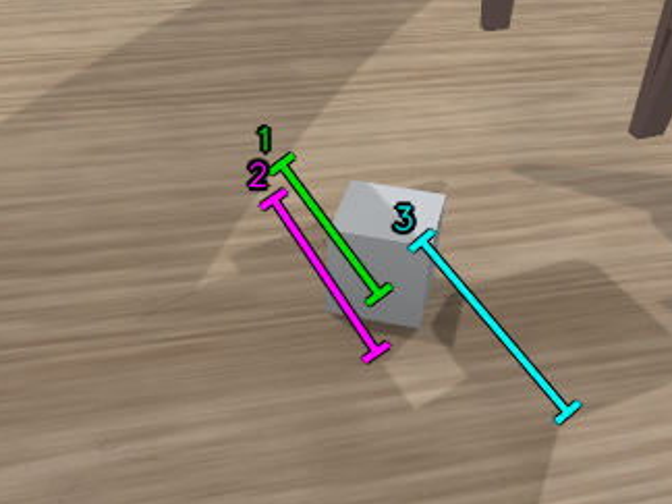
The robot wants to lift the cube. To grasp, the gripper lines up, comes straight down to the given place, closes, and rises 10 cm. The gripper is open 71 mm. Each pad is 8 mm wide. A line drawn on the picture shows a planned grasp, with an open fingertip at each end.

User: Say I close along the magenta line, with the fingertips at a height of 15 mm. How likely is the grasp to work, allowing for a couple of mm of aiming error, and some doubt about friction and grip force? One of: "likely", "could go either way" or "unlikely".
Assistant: unlikely
